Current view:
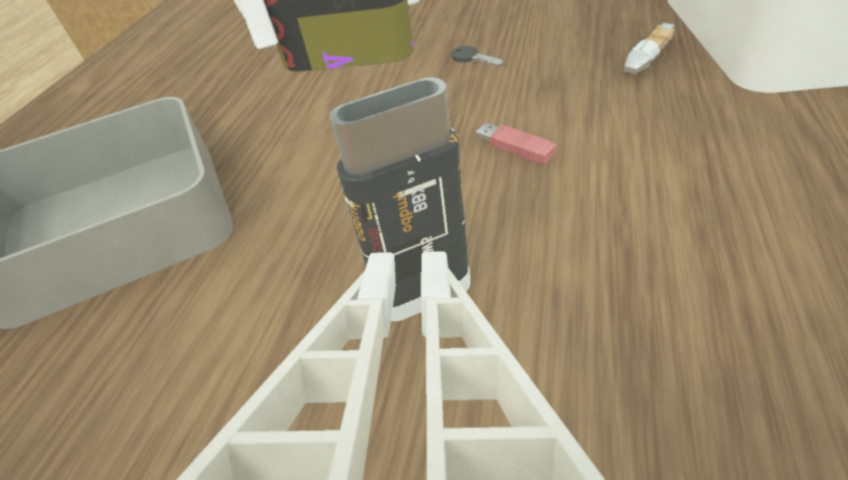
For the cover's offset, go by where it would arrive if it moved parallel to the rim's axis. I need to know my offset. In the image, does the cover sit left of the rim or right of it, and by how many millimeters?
Left of it, 10 mm
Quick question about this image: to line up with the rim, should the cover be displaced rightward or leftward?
It should be displaced rightward.
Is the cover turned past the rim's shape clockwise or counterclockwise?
clockwise
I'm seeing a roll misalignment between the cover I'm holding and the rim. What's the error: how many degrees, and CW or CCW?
24° CW
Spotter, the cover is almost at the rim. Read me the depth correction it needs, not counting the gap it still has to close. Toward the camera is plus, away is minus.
+12 mm
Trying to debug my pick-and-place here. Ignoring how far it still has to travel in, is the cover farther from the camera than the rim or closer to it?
Farther
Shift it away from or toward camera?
Toward
